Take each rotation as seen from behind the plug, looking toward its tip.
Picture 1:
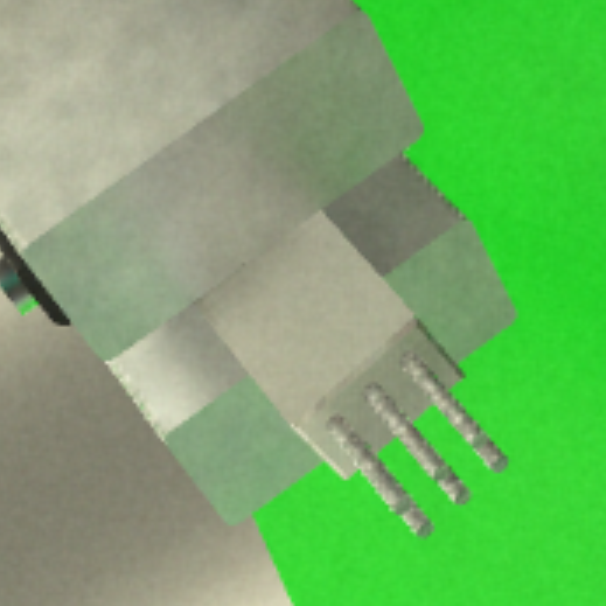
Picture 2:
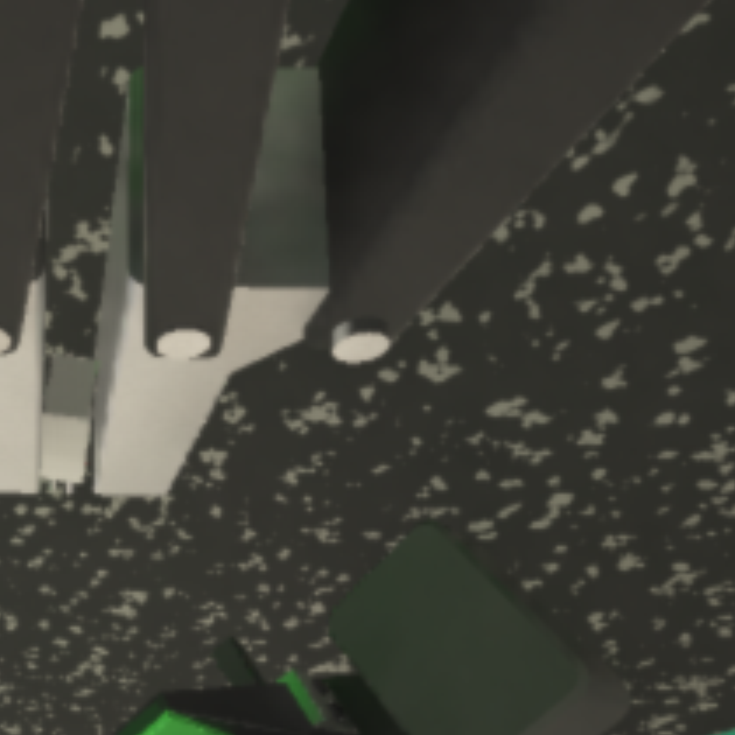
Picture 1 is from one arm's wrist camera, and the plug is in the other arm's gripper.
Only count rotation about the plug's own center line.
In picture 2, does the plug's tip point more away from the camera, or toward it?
Away
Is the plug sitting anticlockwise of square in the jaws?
No
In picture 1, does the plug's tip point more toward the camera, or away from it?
Toward
